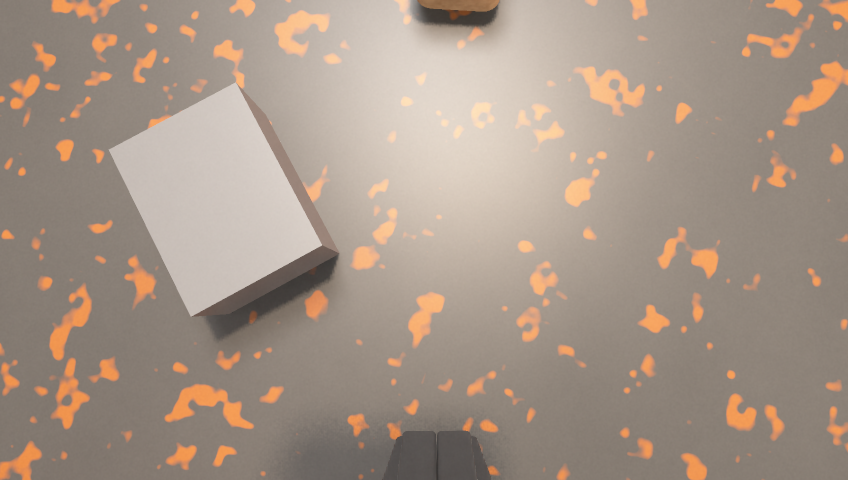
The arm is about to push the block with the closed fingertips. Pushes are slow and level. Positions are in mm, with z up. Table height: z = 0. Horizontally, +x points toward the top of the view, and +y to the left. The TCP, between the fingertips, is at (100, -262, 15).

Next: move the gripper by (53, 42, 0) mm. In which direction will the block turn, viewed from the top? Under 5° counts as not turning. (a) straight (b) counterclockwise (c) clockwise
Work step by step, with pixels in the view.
The push goes from (436, 479) to (265, 253).
In the view, it goes mostly up.
The center of mass is at (232, 205). Projected to the push's height, it's at (226, 202).
The push's line passes through the center of mass.
Pushing up, through the center of mass, slides it with almost no turn.
Answer: a
